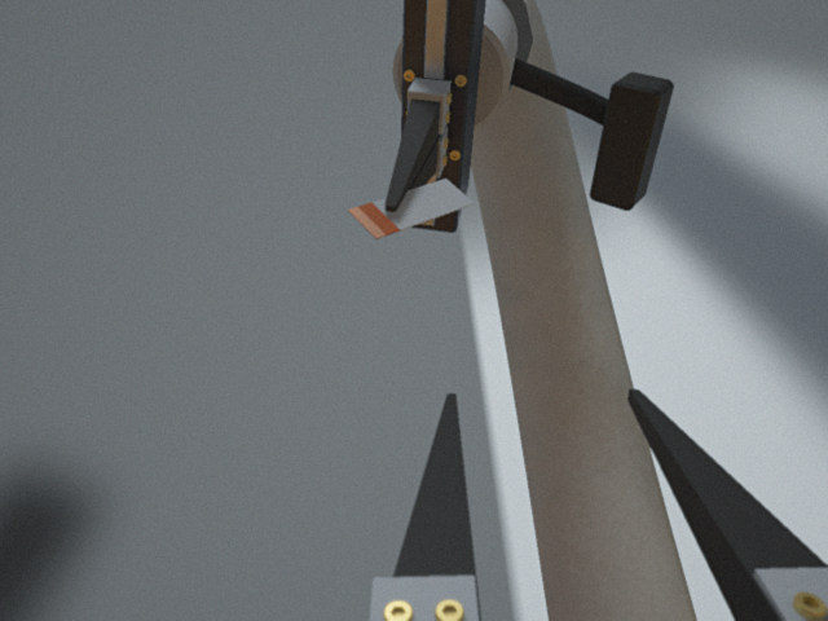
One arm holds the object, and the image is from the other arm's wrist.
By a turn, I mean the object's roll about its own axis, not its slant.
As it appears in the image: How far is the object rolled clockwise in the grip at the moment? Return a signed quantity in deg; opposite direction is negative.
+12.2

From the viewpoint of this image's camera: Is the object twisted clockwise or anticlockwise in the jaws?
clockwise

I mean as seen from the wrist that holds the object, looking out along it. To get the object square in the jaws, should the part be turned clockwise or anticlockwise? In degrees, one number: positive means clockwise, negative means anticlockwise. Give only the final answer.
+12.2
